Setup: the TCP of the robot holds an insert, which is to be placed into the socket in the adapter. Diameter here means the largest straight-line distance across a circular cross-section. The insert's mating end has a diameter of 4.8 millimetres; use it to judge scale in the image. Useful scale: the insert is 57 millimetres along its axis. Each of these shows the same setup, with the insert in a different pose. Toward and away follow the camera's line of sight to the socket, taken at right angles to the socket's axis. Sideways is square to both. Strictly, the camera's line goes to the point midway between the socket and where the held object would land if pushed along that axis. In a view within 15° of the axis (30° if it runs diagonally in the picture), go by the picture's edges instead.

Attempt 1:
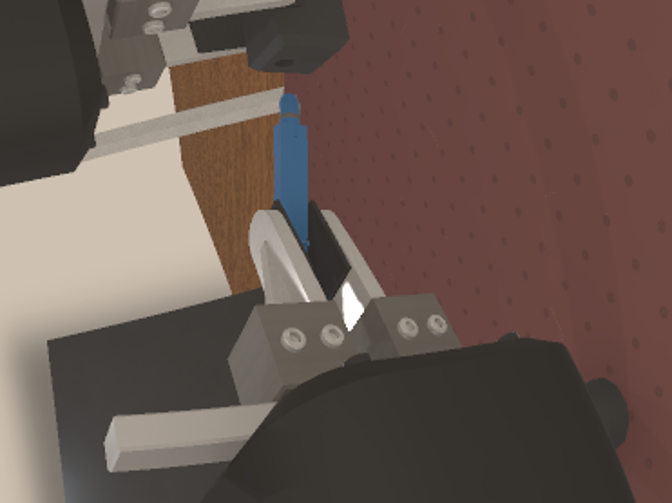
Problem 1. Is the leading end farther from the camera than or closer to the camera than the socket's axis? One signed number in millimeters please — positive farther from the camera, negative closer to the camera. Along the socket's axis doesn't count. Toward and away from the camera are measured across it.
-2.2

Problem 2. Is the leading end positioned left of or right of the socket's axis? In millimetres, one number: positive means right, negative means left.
-0.2
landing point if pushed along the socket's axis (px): (283, 60)

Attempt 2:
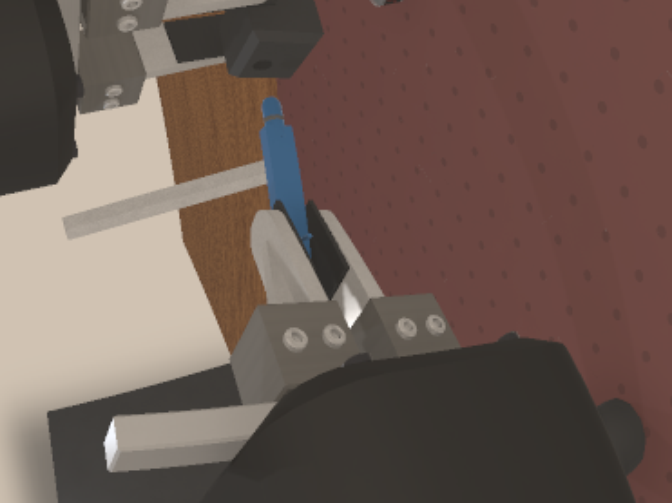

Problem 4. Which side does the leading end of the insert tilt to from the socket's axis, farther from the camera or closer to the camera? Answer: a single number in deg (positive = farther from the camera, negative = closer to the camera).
0

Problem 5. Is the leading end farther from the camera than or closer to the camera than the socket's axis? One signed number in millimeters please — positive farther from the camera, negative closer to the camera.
0.0

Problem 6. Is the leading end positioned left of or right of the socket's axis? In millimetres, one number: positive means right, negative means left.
0.0
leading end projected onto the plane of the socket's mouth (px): (262, 65)
